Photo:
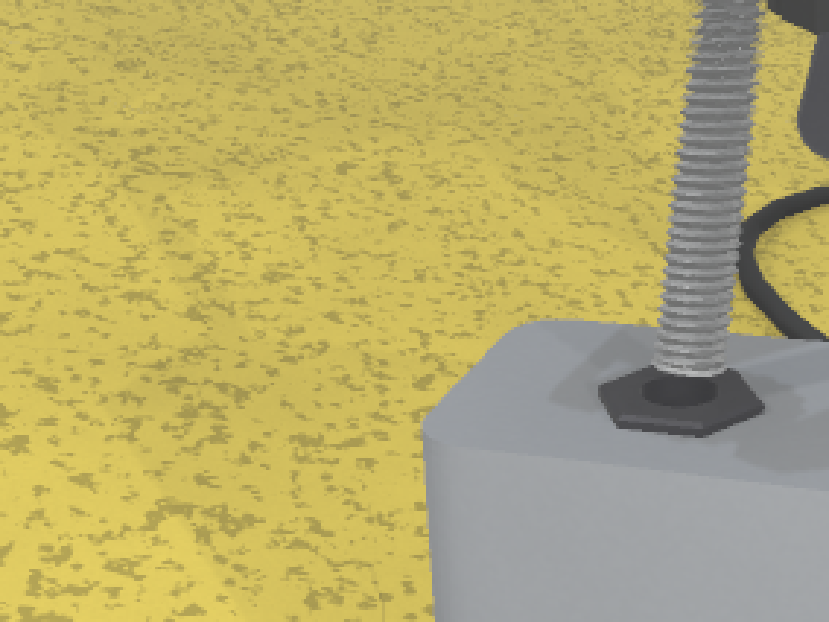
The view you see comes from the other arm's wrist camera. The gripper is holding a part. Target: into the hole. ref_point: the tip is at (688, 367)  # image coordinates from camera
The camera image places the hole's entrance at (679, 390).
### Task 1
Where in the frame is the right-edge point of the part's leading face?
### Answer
(725, 371)

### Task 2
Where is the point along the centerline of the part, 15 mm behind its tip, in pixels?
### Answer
(710, 178)

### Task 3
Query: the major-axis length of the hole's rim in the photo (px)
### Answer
80

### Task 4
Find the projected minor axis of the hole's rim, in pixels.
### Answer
31

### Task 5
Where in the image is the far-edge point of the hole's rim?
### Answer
(680, 375)

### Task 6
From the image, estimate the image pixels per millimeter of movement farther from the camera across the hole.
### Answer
5.0

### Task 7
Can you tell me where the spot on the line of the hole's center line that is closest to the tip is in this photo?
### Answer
(679, 374)

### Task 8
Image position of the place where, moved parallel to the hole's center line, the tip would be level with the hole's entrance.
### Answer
(688, 384)

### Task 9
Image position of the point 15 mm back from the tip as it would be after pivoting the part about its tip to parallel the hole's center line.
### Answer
(691, 184)

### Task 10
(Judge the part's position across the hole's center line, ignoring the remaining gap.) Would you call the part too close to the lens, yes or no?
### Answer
No

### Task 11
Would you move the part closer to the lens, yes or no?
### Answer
Yes

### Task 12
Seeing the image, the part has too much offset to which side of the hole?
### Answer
The right

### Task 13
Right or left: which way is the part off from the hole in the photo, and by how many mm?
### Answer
Right, 0.6 mm

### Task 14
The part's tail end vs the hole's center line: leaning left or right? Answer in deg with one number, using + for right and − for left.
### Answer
6

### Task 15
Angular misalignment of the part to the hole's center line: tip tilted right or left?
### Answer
Left

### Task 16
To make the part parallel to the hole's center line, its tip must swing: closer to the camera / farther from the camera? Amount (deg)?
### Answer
9 degrees farther
